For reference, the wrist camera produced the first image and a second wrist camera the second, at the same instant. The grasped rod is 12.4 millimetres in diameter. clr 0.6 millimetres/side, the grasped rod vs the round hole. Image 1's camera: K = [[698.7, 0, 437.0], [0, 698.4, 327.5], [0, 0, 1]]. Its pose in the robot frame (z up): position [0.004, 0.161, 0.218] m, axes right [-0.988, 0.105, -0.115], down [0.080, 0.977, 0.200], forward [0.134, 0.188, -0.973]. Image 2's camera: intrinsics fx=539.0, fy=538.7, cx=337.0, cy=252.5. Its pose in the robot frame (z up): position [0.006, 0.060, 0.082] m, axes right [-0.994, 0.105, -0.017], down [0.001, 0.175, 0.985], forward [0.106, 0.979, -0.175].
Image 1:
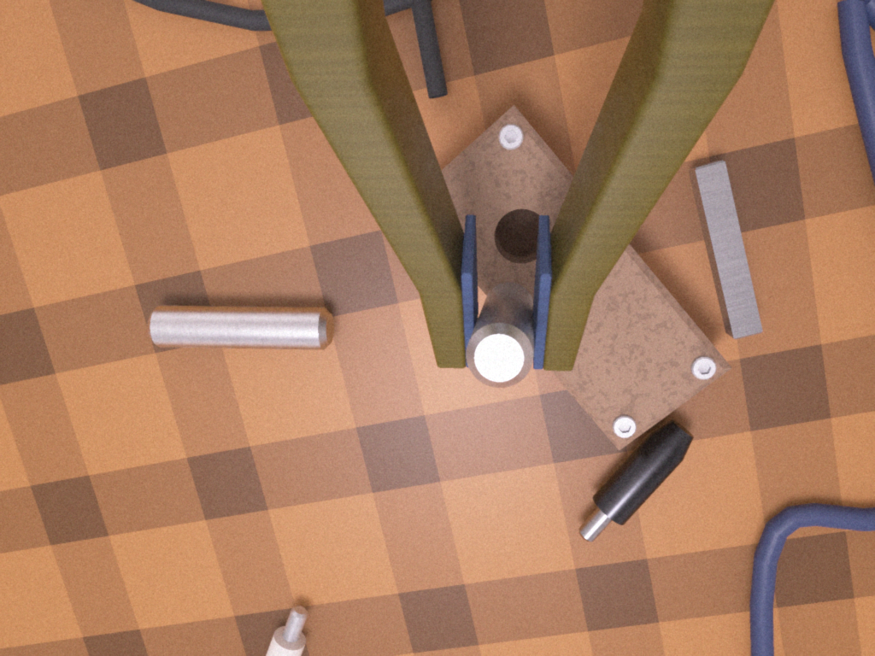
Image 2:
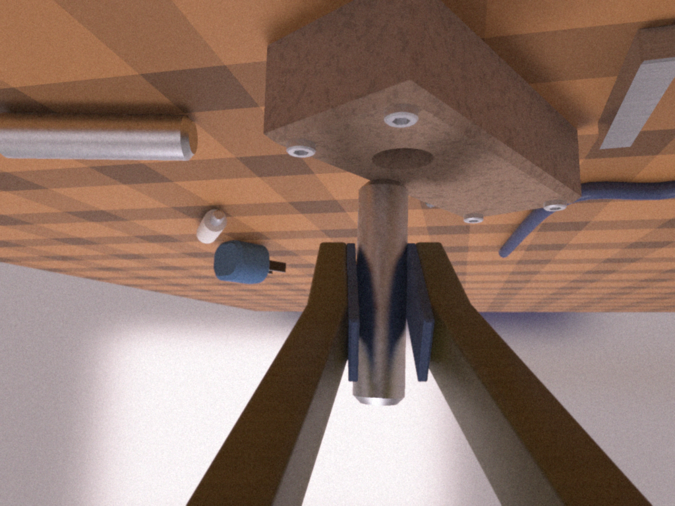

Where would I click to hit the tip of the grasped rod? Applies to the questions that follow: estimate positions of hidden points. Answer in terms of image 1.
(509, 305)
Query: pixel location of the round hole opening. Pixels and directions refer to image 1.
(521, 236)
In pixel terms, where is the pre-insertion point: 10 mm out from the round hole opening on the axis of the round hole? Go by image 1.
(521, 239)
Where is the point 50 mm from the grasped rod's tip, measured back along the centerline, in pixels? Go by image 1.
(499, 353)
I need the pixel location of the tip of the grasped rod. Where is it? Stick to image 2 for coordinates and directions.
(383, 184)
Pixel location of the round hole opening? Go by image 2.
(402, 159)
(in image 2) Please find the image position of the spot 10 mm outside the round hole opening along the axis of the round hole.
(402, 203)
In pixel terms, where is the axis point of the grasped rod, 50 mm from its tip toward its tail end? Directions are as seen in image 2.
(378, 388)
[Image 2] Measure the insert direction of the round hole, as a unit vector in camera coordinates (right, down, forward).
[0.02, -0.98, 0.17]
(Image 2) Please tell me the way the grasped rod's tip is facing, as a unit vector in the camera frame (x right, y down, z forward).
[0.04, -0.99, 0.16]
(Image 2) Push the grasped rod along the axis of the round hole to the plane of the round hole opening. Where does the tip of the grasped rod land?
(383, 183)
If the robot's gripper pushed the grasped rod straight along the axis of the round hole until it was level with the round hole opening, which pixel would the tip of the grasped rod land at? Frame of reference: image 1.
(509, 305)
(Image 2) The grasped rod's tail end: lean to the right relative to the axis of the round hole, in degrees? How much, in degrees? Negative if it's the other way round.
-1.2
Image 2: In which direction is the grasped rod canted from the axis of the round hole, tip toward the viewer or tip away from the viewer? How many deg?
toward, 0.6°
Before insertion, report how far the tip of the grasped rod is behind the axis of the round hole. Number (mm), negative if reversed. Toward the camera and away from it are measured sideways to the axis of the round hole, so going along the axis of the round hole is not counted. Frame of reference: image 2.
17.1
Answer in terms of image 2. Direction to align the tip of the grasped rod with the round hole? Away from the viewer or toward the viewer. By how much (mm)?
toward, 17.1 mm
